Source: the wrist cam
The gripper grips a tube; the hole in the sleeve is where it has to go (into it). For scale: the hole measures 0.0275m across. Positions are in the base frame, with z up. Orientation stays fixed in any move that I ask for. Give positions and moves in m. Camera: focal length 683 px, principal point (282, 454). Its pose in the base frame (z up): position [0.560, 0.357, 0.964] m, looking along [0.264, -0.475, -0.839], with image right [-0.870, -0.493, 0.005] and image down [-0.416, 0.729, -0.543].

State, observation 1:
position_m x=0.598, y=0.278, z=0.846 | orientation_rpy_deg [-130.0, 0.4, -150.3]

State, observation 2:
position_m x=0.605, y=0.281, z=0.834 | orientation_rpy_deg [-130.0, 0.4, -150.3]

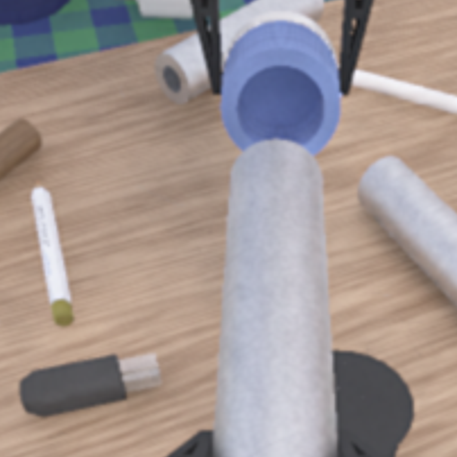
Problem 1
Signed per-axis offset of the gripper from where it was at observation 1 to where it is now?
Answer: x=0.007, y=0.003, z=-0.012

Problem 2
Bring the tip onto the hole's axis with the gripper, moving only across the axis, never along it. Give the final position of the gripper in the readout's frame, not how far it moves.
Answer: x=0.604, y=0.280, z=0.839

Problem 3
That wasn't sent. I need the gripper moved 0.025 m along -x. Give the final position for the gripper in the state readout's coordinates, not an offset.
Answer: x=0.580, y=0.281, z=0.834
